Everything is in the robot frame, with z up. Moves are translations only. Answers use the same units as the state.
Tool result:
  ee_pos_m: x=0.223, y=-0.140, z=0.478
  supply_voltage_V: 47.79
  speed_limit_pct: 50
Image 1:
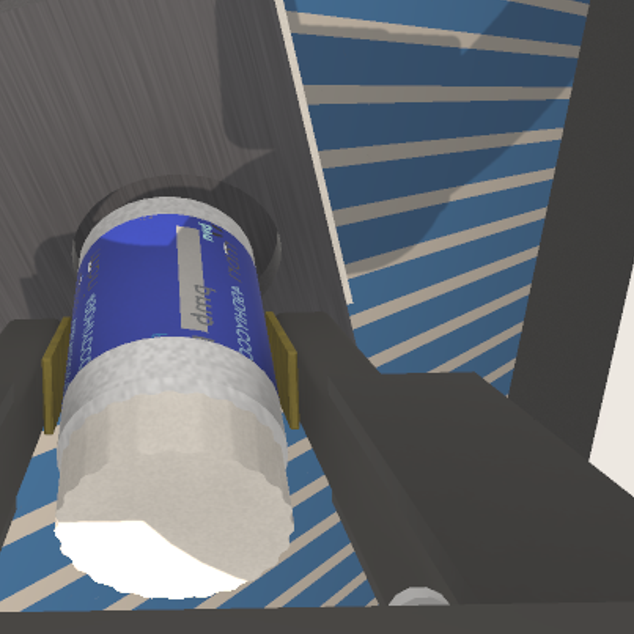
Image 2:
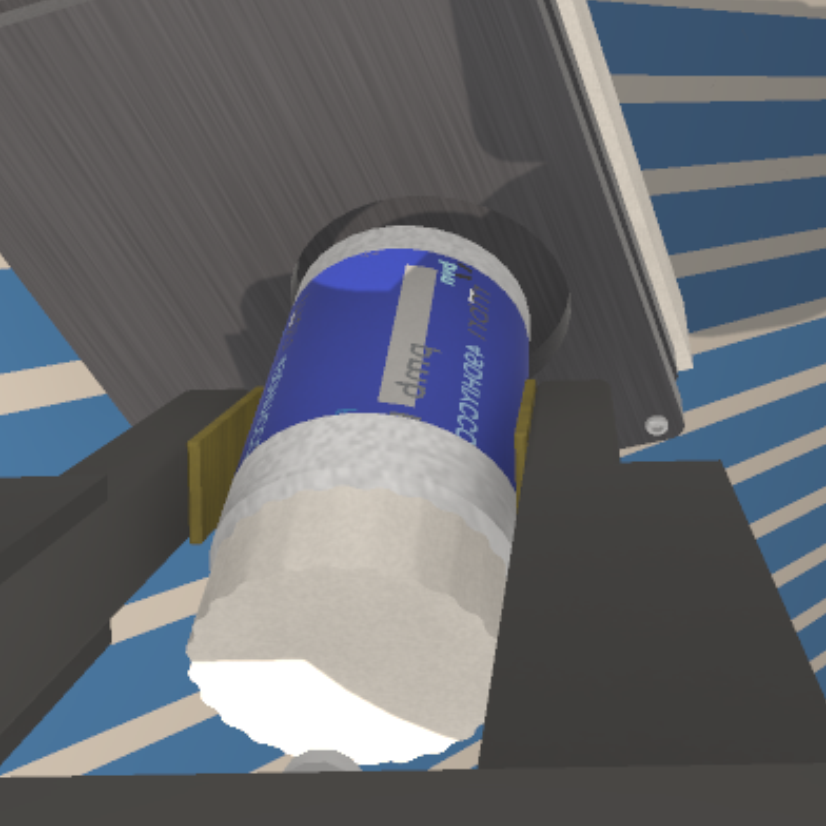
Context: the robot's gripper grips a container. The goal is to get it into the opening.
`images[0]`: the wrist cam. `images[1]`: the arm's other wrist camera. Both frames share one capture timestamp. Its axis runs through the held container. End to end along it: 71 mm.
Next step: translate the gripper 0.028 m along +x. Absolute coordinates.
x=0.251, y=-0.140, z=0.478
